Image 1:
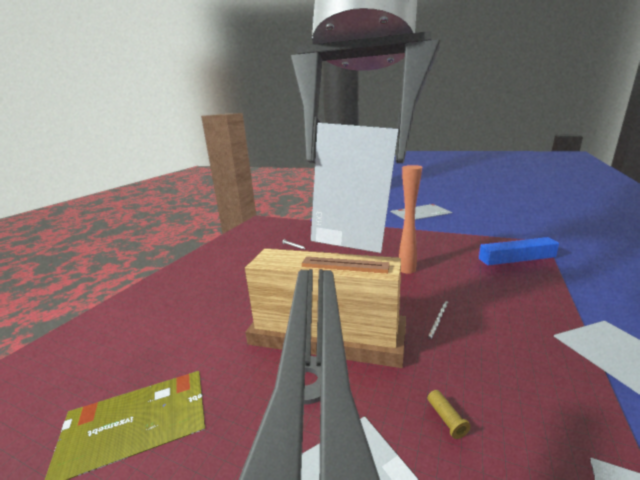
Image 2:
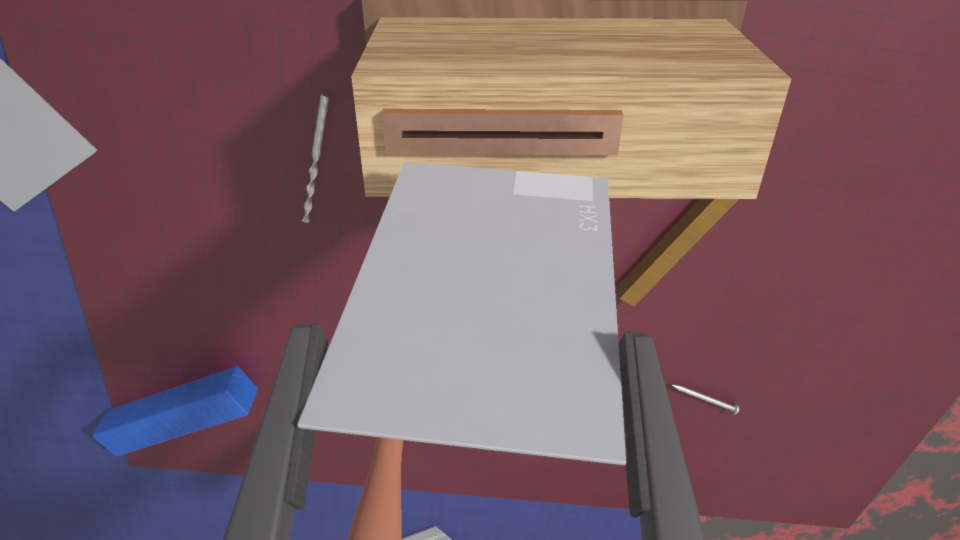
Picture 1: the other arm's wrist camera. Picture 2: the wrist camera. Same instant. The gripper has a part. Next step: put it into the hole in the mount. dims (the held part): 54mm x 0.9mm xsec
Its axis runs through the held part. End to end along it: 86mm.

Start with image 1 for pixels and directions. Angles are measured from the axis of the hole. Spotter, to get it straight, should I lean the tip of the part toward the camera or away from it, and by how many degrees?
Away from the camera, 2°
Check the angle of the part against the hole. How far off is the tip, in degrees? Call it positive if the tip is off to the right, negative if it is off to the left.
-7°
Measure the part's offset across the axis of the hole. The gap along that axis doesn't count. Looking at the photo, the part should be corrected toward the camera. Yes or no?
Yes
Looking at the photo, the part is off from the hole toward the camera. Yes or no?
No
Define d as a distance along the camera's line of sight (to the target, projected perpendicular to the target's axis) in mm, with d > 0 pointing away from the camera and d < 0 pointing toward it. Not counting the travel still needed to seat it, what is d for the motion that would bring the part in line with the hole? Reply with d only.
-5.4
